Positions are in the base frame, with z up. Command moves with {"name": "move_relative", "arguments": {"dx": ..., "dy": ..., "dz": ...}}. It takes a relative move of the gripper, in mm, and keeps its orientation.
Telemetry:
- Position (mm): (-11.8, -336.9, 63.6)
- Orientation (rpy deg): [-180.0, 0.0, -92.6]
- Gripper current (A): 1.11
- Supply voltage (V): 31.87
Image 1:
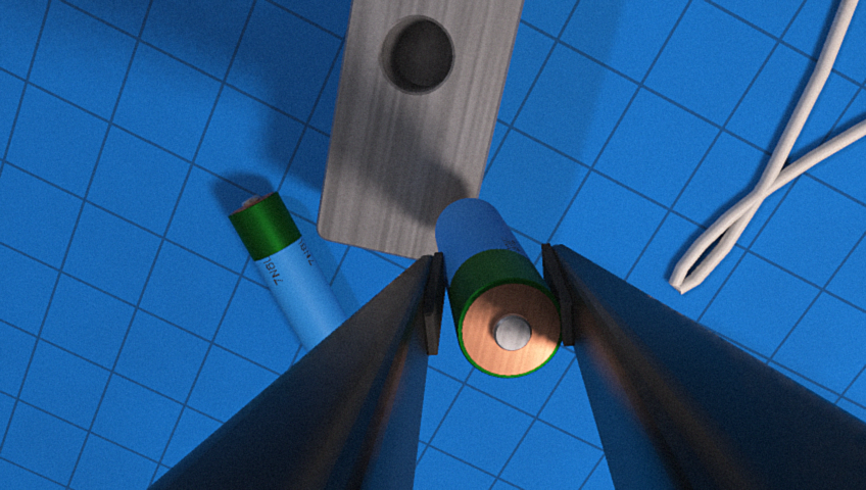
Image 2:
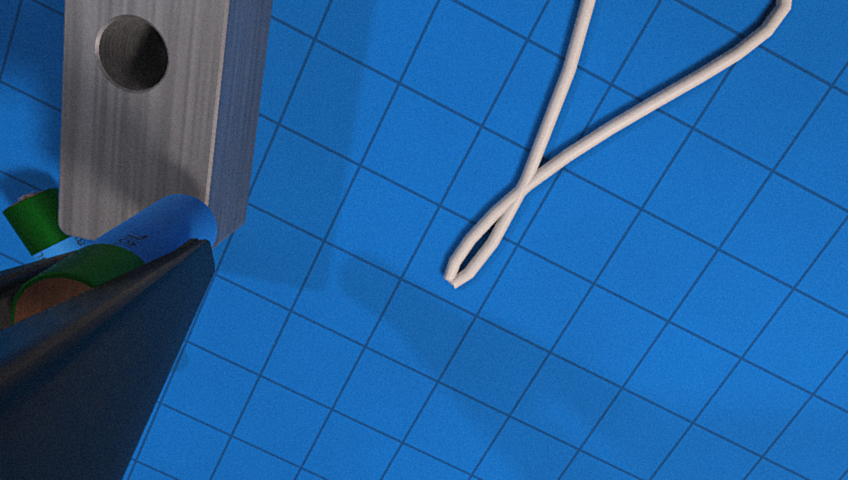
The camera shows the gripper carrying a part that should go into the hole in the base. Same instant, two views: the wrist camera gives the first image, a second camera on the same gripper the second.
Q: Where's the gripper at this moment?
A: (-11.8, -336.9, 63.6)

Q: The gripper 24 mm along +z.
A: {"name": "move_relative", "arguments": {"dx": 0.0, "dy": 0.0, "dz": 24.0}}
